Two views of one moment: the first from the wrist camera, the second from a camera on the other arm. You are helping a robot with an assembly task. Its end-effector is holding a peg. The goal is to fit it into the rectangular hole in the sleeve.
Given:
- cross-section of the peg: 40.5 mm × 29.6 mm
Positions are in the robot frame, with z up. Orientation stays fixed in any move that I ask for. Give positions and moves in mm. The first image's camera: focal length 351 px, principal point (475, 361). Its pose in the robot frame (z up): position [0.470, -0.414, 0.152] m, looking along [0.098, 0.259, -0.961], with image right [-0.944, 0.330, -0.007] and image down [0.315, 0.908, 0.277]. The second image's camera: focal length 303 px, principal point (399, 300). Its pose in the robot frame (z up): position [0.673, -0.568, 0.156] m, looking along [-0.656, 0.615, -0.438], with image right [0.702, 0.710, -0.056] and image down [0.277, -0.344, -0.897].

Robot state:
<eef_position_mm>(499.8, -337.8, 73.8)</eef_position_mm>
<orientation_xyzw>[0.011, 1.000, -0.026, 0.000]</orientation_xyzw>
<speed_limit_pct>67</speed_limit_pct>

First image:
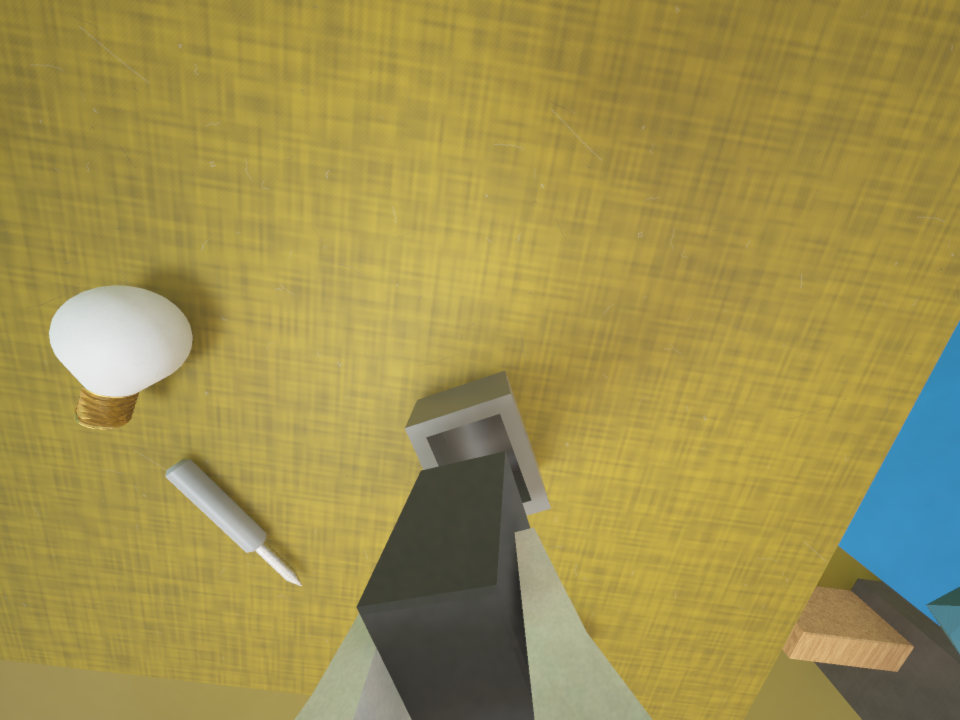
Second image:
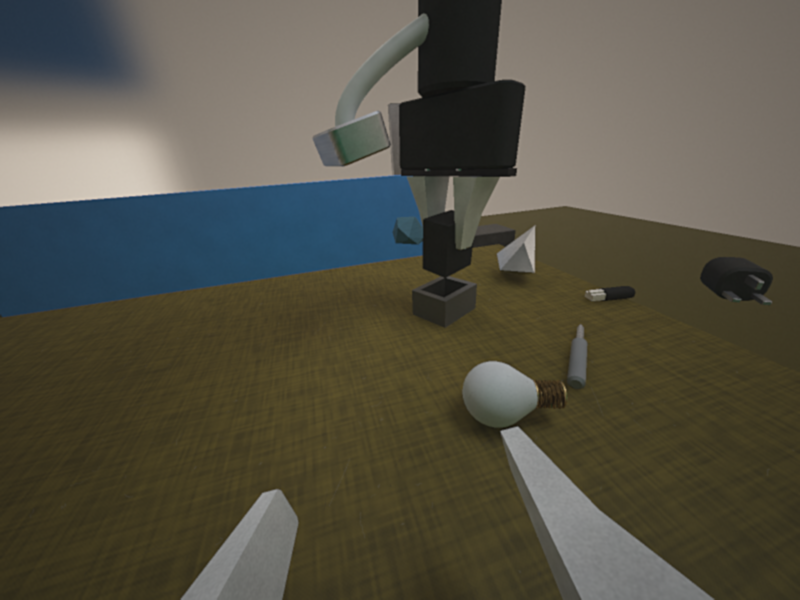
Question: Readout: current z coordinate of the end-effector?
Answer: 73.8
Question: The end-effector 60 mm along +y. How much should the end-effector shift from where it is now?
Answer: (0.0, 60.0, 0.0)
